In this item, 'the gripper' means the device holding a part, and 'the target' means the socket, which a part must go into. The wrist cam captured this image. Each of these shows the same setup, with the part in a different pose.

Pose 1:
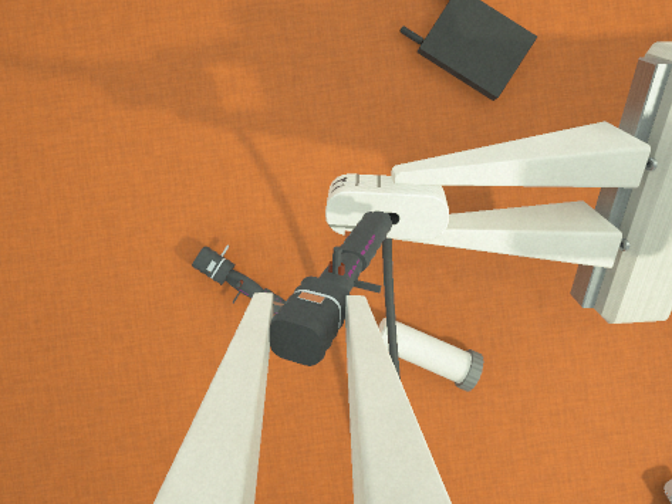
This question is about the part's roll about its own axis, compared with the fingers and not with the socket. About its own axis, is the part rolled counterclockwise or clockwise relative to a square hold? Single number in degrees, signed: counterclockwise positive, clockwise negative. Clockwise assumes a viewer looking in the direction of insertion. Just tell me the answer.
-1
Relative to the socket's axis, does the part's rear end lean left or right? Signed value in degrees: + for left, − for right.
16
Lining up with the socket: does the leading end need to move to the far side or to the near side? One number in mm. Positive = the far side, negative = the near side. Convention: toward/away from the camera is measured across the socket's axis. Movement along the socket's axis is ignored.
4
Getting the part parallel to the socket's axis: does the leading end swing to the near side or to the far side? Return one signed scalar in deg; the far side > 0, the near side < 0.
-5
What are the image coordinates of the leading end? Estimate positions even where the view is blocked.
[381, 216]
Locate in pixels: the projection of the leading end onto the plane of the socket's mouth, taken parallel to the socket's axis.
[381, 210]
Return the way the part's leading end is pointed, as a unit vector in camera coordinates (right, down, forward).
[0.38, -0.39, 0.84]

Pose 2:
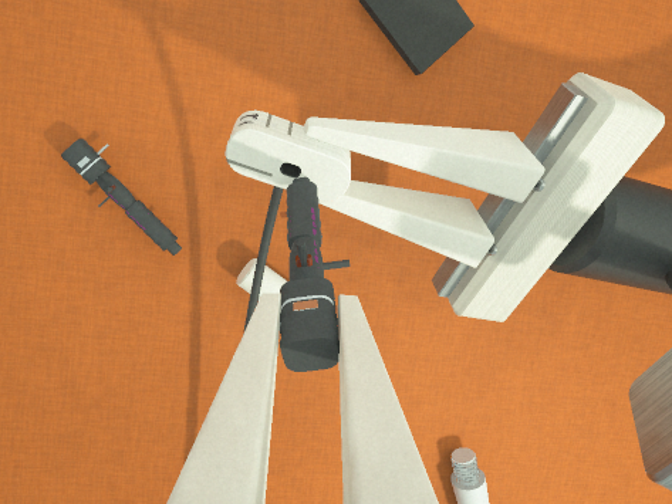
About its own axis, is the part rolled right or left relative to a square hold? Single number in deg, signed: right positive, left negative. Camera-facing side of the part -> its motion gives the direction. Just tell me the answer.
-9
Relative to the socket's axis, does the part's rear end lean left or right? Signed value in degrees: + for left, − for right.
-5
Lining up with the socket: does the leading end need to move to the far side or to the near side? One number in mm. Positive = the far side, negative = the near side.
-4
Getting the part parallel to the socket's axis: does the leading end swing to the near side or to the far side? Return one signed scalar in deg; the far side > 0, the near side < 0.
1
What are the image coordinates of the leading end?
[301, 182]
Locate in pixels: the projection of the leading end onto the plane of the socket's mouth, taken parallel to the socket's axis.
[301, 181]
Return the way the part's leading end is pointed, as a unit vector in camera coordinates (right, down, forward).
[-0.04, -0.59, 0.81]

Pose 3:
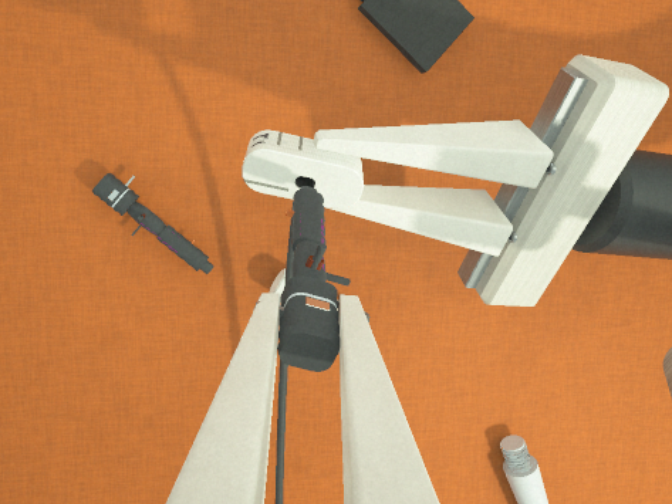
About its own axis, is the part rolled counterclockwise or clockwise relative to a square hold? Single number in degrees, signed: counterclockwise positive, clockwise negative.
-19
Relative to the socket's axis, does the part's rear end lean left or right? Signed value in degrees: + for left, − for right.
-2
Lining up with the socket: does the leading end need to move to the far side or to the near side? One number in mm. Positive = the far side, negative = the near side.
0
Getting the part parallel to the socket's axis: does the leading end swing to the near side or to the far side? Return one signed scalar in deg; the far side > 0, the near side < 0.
-2
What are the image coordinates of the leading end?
[308, 191]
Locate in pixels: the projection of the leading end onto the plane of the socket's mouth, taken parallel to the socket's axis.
[309, 183]
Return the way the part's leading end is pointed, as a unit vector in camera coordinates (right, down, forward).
[0.00, -0.54, 0.84]

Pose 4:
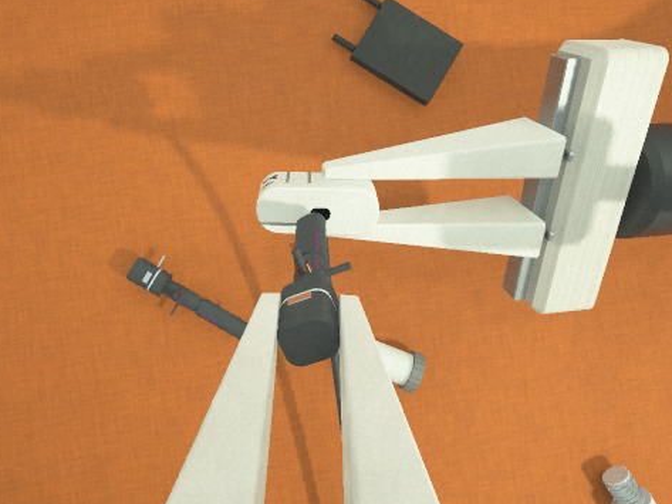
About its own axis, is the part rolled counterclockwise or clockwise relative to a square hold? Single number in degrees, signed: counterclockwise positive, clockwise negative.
23
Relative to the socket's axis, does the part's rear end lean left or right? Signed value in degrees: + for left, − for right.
0
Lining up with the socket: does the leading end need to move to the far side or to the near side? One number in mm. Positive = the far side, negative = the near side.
-2
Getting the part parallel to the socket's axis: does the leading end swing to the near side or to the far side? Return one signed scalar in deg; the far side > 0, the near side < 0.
-4
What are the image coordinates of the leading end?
[311, 218]
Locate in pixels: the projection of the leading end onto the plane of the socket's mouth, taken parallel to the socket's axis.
[311, 218]
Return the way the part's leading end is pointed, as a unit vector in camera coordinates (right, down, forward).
[0.01, -0.38, 0.92]

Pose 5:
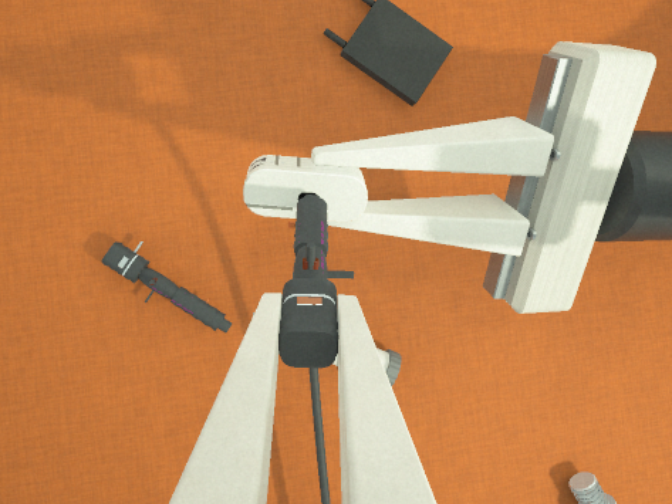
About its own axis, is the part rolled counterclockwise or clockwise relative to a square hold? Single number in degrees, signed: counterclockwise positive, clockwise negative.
0
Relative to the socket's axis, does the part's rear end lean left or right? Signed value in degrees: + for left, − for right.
1
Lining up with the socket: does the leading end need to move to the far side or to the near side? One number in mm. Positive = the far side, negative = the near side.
0
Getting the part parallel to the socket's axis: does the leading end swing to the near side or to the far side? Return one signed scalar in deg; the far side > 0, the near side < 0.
4
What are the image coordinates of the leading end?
[312, 199]
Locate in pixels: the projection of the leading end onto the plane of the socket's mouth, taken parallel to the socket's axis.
[312, 199]
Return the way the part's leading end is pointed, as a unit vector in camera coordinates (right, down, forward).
[0.02, -0.49, 0.87]

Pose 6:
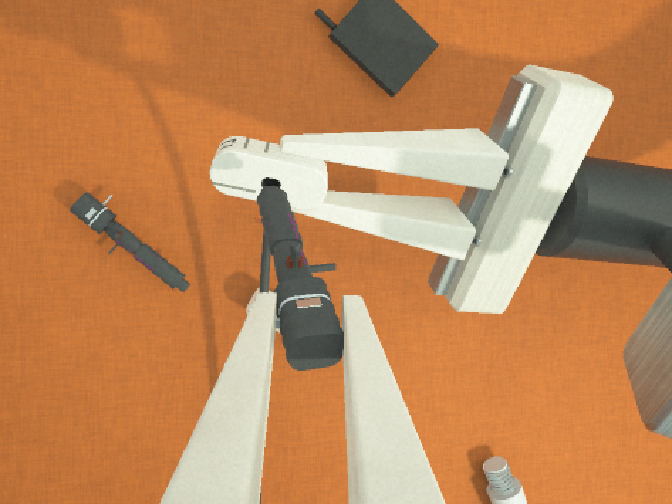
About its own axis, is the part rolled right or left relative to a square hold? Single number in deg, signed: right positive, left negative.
0
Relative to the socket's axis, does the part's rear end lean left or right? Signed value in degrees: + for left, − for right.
-13
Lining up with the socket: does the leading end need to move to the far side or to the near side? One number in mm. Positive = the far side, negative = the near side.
4
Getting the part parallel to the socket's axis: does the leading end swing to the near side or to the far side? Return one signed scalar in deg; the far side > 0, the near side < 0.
2
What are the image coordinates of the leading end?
[269, 190]
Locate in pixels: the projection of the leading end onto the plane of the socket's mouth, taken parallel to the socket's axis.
[272, 174]
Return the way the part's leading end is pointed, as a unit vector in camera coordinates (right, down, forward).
[-0.20, -0.54, 0.82]

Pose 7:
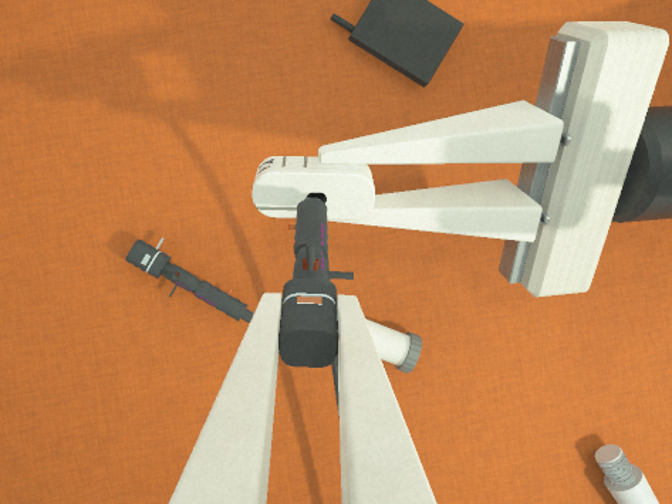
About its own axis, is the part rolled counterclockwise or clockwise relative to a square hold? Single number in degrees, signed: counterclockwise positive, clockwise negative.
0
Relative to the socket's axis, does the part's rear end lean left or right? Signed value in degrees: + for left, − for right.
0
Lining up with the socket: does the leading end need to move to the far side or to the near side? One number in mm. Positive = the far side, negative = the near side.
0
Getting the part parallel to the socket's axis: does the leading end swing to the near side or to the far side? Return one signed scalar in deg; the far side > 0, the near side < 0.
0
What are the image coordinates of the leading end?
[312, 202]
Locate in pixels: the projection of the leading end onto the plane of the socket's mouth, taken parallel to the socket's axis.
[312, 199]
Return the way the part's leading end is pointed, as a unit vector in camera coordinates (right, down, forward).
[0.02, -0.47, 0.88]

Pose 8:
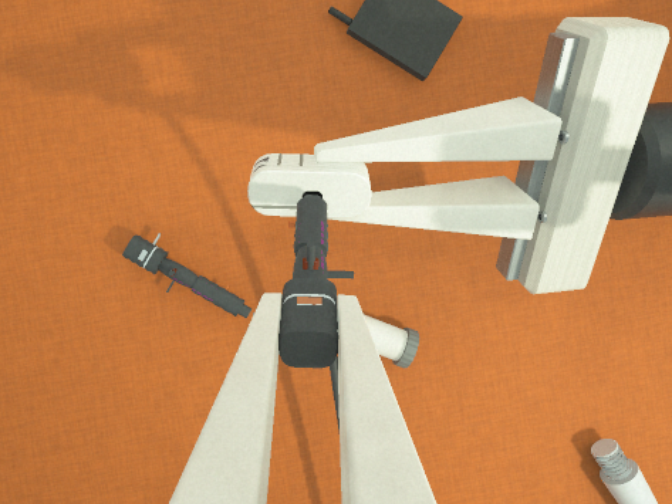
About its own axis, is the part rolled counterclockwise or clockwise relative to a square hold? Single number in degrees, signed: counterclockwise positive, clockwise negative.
0
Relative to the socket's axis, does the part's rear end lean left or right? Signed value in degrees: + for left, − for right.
0
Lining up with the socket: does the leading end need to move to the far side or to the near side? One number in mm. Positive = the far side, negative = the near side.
0
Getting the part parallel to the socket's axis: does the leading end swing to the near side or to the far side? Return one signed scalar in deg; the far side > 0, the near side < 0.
0
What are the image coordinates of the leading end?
[312, 199]
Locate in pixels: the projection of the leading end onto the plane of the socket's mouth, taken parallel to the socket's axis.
[312, 197]
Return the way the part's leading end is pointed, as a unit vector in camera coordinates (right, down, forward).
[0.02, -0.49, 0.87]
